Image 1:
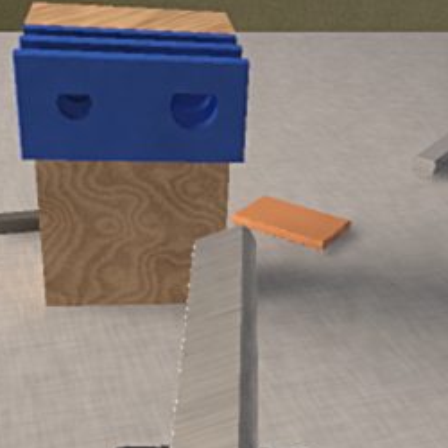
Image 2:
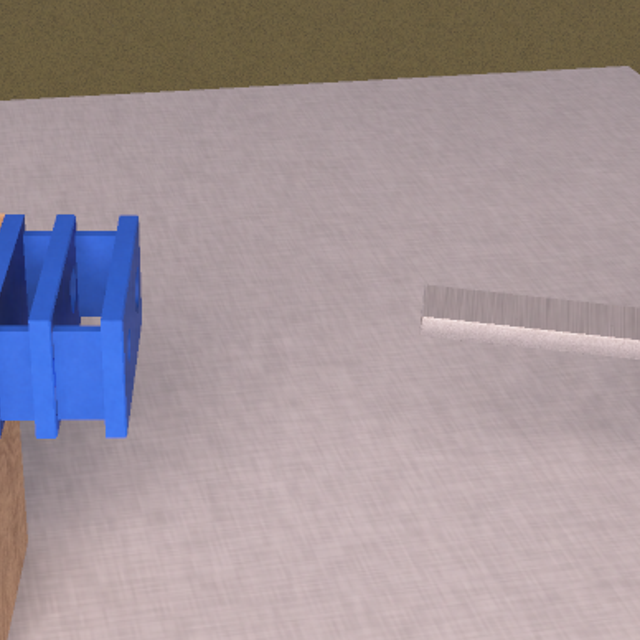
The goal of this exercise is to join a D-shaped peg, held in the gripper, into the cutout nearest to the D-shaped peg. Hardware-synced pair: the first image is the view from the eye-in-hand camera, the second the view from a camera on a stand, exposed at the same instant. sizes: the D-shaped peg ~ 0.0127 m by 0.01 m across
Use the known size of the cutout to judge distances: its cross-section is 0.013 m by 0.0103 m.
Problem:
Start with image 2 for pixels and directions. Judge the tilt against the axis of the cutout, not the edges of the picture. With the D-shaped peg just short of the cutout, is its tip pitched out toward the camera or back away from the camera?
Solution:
Back away from the camera
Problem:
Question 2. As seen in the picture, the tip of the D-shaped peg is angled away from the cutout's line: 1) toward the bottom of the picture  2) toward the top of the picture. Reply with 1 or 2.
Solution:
2
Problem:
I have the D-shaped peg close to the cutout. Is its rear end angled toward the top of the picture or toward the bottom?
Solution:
Bottom
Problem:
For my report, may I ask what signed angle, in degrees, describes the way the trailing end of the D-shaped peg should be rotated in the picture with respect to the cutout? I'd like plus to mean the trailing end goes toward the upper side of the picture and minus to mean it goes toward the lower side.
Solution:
+6°
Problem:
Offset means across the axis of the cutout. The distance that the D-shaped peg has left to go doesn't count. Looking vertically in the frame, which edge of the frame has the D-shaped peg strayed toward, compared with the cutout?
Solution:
The bottom edge
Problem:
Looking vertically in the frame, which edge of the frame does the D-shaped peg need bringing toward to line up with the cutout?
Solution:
The top edge
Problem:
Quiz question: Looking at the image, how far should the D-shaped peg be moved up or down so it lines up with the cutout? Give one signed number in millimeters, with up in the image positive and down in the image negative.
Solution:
+5.7 mm
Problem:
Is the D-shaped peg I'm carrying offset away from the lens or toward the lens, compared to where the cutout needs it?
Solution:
It's offset away from the lens.
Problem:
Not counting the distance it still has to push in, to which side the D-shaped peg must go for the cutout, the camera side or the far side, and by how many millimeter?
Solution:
To the camera side, 3.9 mm.
